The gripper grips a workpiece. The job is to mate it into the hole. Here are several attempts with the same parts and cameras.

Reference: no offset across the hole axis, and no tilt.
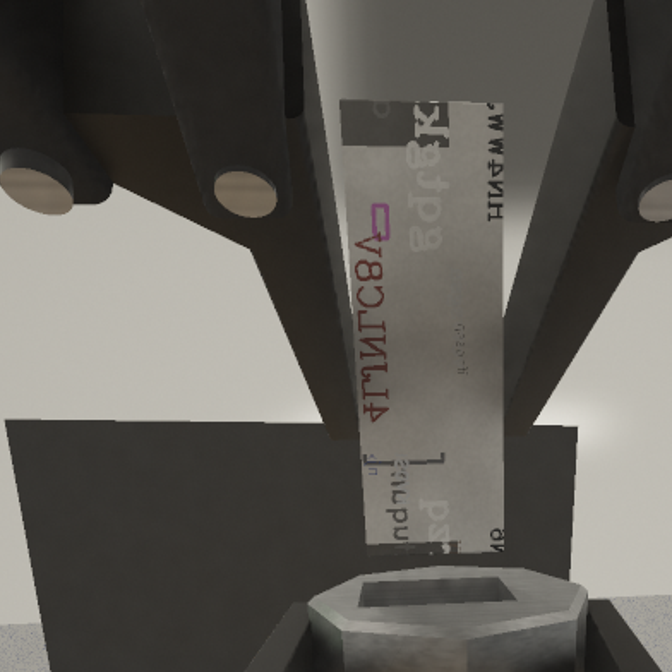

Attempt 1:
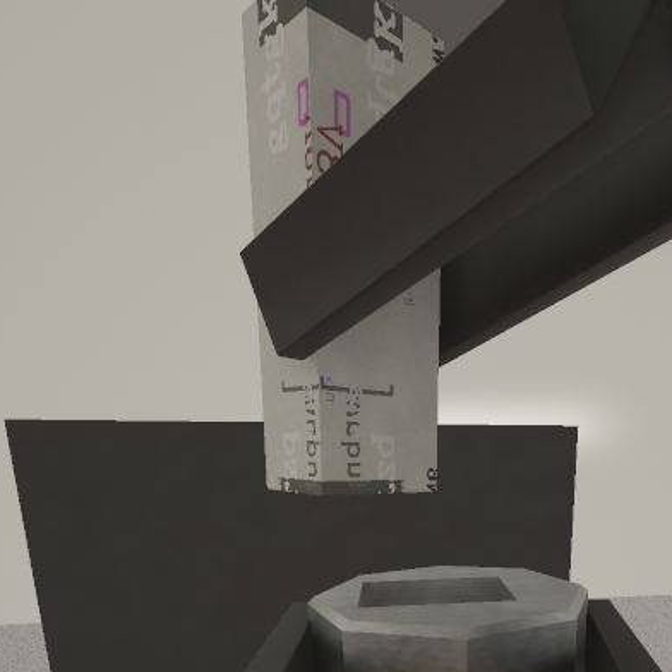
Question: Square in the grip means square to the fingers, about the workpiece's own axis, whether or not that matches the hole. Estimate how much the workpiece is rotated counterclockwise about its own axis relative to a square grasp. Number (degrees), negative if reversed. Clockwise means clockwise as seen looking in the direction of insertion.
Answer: -17
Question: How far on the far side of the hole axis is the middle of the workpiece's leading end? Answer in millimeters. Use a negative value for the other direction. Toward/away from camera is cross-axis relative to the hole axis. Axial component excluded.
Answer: -4
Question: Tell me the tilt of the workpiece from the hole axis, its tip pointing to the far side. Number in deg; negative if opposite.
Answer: 0
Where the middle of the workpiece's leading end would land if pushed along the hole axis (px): (360, 598)
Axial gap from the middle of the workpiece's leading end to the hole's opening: 19 mm

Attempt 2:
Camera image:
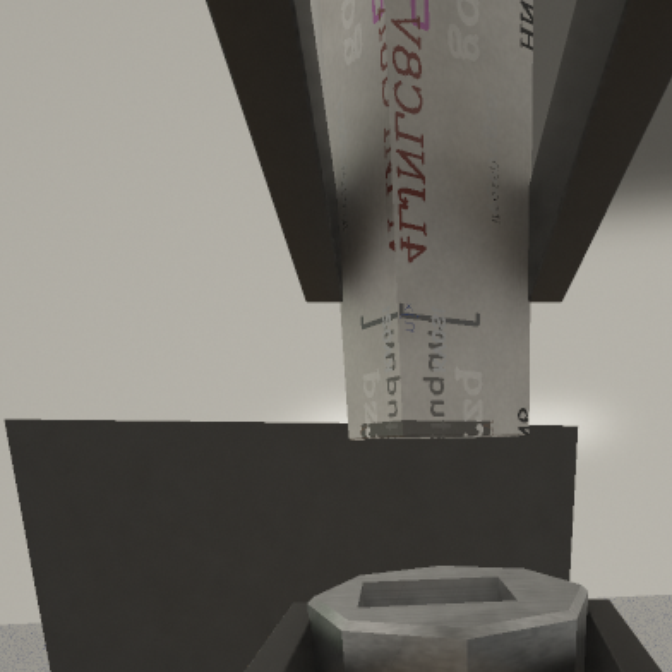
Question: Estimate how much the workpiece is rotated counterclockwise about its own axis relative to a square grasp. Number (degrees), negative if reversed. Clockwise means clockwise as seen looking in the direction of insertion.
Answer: +30
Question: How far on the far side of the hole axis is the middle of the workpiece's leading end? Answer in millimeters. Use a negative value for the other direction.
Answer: -11
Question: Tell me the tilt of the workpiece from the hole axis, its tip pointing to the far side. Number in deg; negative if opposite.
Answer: 0
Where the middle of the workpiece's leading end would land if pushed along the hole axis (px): (443, 604)
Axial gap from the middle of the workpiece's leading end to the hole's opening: 27 mm
